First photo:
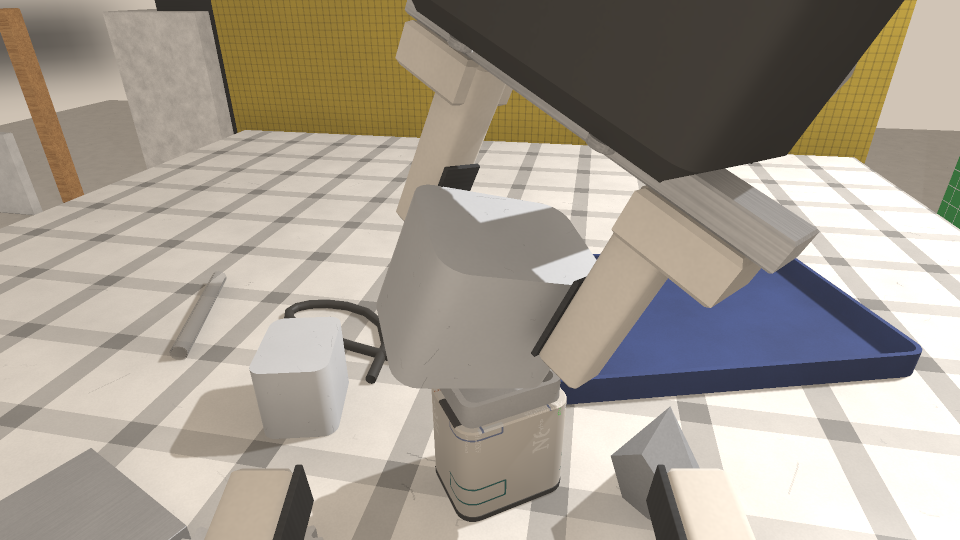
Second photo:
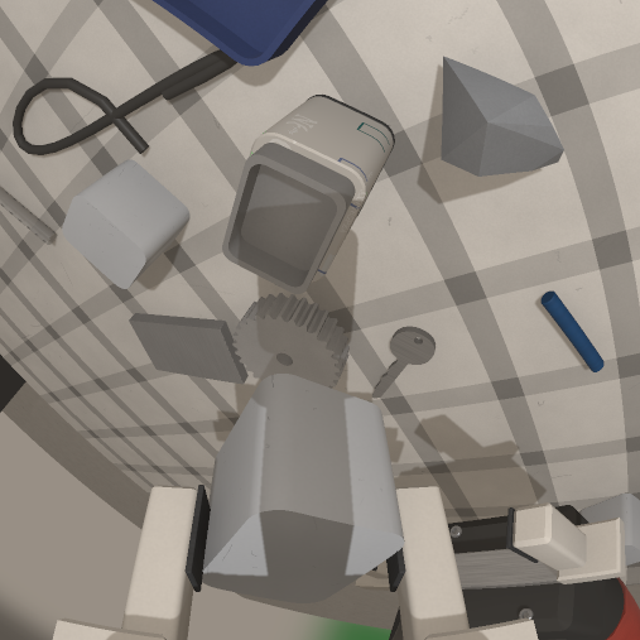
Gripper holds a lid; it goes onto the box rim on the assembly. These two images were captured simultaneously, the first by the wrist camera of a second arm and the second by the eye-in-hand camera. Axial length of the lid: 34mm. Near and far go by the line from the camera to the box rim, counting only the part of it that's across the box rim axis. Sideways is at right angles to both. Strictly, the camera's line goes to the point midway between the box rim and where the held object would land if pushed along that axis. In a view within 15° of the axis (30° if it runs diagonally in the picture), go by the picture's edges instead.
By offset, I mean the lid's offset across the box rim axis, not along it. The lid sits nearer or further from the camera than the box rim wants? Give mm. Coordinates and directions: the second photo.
Further, 25.0 mm.

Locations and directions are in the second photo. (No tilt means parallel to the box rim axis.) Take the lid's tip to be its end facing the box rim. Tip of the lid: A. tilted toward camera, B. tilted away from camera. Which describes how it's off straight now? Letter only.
B

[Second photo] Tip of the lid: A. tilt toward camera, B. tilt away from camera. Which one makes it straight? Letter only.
A

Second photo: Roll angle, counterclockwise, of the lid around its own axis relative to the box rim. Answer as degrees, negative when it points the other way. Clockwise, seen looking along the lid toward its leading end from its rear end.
-6

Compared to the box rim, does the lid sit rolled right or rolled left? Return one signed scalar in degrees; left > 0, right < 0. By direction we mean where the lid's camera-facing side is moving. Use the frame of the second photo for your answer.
-6

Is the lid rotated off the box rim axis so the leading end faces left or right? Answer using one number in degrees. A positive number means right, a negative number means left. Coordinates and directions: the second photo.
-16

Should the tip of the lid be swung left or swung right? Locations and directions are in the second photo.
It should be swung right.

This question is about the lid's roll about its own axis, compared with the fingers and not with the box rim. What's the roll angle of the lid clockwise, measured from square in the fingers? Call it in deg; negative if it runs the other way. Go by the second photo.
26
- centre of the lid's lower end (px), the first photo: [460, 339]
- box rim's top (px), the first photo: [498, 370]
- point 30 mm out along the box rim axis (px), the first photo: [499, 296]
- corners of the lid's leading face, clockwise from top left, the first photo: [372, 292], [510, 302], [549, 389], [393, 389]
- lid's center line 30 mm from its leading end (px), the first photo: [503, 249]
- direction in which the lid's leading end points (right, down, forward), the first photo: [-0.35, 0.75, 0.56]
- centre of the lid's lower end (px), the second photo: [294, 441]
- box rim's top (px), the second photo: [277, 229]
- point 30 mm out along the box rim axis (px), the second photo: [225, 298]
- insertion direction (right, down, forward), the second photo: [0.36, -0.66, 0.66]
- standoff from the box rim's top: 38.7 mm
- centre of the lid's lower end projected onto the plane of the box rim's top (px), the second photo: [340, 338]
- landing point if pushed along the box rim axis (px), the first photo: [462, 451]

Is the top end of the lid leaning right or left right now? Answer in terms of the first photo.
Right

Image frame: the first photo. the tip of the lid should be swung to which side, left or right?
right

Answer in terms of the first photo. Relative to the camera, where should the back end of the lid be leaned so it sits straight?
Away from the camera

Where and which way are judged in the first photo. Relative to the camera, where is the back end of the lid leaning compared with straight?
Toward the camera
